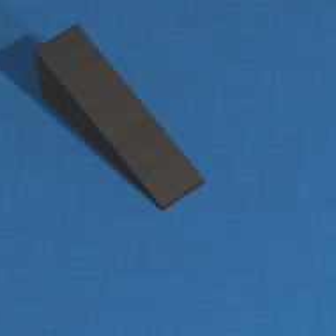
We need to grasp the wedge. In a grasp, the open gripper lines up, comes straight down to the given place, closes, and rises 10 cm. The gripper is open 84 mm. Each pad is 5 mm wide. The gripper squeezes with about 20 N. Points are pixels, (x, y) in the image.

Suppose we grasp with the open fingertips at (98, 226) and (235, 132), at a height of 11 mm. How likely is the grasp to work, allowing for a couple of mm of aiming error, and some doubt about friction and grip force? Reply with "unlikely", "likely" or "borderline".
unlikely
